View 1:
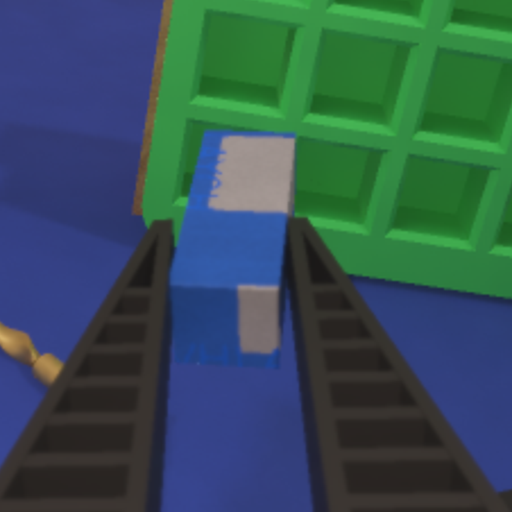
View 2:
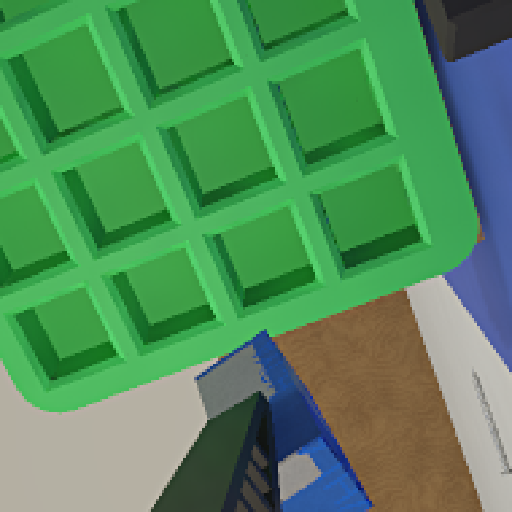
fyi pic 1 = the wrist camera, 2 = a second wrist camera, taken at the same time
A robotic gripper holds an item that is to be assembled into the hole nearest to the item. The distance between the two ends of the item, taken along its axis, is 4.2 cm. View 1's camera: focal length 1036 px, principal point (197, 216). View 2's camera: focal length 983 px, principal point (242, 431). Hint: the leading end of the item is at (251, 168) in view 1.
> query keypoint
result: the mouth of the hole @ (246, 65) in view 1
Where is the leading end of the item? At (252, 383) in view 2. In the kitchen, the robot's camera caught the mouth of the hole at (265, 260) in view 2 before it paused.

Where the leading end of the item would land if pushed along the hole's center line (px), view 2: (254, 271)

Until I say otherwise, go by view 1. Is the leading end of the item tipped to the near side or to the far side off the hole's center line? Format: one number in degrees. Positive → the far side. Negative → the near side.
-9

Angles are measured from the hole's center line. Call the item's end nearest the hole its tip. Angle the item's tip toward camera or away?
away
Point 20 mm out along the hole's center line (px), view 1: (248, 94)
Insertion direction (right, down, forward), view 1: [0.02, -0.45, 0.89]
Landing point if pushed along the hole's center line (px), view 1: (242, 49)
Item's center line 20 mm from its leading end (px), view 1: (239, 236)

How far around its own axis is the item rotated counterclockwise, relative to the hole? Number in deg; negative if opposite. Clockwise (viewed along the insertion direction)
11
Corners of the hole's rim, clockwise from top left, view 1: (211, 16), (297, 30), (279, 111), (197, 97)
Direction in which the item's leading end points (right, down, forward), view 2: [-0.18, -0.46, 0.87]
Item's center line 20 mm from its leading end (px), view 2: (274, 433)

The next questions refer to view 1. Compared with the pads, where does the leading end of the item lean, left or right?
Right
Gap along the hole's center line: 67.9 mm

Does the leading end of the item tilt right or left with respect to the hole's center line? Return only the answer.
Right

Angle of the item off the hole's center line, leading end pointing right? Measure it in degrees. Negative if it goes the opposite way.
7

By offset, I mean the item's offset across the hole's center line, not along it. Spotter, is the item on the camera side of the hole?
Yes

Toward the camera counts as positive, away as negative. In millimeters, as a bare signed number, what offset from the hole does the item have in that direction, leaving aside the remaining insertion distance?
3.8
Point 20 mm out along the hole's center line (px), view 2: (265, 286)

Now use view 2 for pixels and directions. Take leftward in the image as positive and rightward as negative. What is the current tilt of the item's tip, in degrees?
11°
